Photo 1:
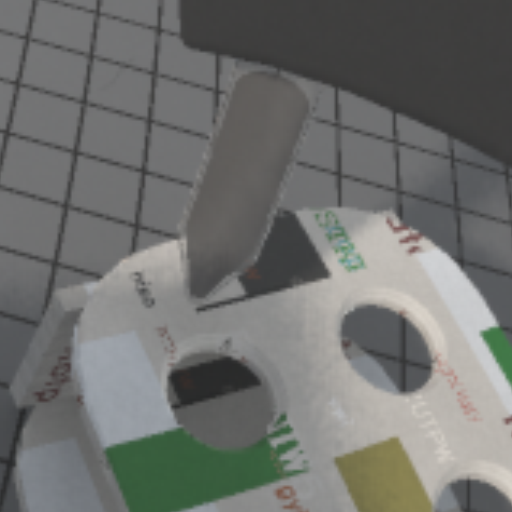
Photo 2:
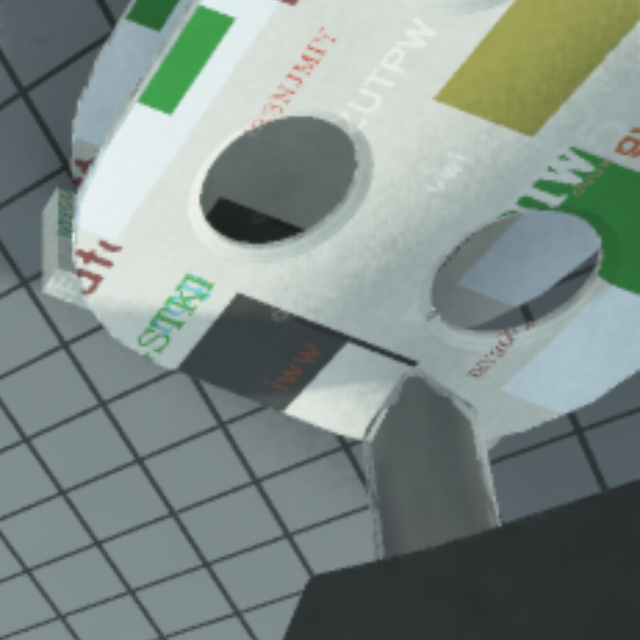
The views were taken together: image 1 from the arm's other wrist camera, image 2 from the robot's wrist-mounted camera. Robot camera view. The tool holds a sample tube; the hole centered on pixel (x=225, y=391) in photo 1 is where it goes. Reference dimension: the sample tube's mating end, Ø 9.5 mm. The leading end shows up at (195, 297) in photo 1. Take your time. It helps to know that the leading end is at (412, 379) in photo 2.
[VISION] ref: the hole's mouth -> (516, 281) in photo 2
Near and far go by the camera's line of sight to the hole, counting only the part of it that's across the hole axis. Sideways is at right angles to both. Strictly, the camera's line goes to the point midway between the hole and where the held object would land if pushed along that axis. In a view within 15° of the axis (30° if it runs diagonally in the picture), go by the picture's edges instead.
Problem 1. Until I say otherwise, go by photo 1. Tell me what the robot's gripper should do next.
Swing the sample tube's back end 5 deg to the right and 4 deg nearer to the camera, pivoting on its leading end. Move the sample tube 0.0085 m to the right and 0.0079 m nearer to the camera. Then slide it straight in.
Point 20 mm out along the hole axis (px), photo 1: (299, 274)
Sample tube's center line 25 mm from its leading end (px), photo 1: (263, 120)
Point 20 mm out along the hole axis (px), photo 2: (570, 394)
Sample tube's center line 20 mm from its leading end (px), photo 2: (432, 512)
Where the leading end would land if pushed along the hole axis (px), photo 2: (410, 372)
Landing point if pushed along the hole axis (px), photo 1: (191, 303)
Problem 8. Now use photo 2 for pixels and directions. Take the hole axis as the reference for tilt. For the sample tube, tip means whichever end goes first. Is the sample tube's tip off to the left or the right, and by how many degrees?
The right, 5°
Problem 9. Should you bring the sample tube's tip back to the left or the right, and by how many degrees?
The left, 5°
